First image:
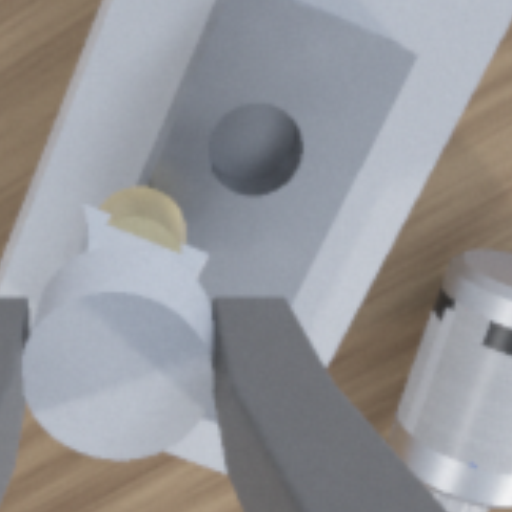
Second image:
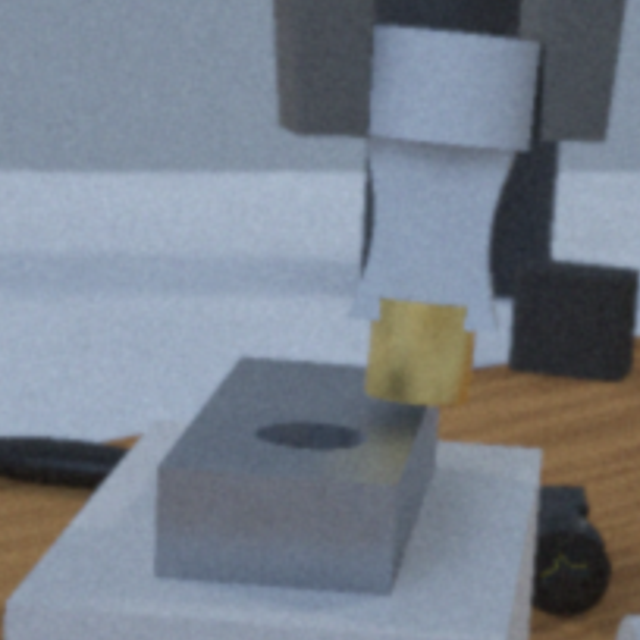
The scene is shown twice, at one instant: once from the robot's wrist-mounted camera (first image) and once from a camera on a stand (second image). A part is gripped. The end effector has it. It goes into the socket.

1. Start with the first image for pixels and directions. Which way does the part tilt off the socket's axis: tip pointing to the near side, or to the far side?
near side
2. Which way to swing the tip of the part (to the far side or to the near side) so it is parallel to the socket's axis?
far side
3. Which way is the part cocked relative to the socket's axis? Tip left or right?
right
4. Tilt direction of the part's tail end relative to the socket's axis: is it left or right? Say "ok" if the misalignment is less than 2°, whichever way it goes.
left
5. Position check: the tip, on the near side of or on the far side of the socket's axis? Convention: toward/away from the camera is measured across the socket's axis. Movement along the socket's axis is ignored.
far side
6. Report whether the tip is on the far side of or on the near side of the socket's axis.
far side
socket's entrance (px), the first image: (255, 150)
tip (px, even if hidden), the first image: (139, 228)
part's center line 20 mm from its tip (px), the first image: (130, 283)
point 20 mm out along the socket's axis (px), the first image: (271, 185)
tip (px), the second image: (416, 398)
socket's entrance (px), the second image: (311, 435)
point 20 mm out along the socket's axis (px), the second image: (319, 277)
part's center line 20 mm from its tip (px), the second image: (431, 245)
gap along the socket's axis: 1.9 mm
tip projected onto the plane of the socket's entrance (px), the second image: (415, 412)
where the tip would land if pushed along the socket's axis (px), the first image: (139, 224)
